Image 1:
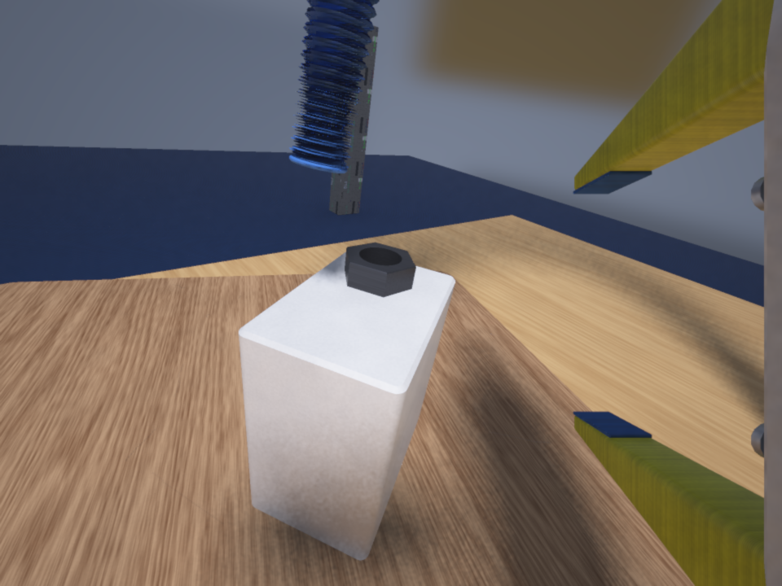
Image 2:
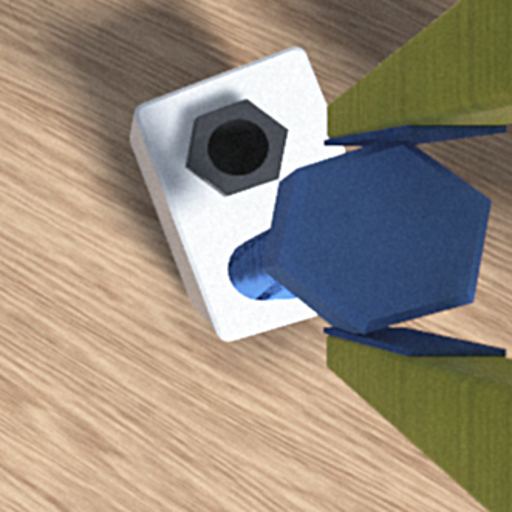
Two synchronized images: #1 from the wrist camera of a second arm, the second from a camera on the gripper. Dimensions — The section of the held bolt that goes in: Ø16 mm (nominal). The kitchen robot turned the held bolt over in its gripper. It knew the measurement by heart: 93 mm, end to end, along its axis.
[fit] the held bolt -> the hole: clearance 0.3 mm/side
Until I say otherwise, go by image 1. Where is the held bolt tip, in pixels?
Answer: (318, 166)
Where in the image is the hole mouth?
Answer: (380, 256)
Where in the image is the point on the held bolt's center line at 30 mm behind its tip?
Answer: (338, 33)
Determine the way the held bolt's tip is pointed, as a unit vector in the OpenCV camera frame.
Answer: [-0.23, 0.88, 0.40]
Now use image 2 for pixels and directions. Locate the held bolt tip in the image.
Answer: (259, 270)
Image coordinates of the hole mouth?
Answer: (237, 147)
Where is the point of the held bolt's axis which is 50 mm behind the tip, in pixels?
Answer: (309, 255)
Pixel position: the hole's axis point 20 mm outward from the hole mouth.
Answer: (248, 141)
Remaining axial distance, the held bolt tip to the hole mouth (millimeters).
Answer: 34.4 mm
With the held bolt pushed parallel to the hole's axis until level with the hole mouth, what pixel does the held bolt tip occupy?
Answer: (239, 262)
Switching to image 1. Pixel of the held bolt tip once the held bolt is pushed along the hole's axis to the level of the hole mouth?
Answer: (313, 279)
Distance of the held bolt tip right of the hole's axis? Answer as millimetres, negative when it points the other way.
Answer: -22.2
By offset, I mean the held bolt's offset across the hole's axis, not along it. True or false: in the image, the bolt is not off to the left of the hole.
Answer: False
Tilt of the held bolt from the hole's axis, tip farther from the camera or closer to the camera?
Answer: Closer
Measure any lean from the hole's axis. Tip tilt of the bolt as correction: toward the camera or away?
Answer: As correction, the tip should be tilted 4.5° away from the camera.
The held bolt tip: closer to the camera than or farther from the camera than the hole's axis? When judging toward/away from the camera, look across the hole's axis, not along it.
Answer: Closer
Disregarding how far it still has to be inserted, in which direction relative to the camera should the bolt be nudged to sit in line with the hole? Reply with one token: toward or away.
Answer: away
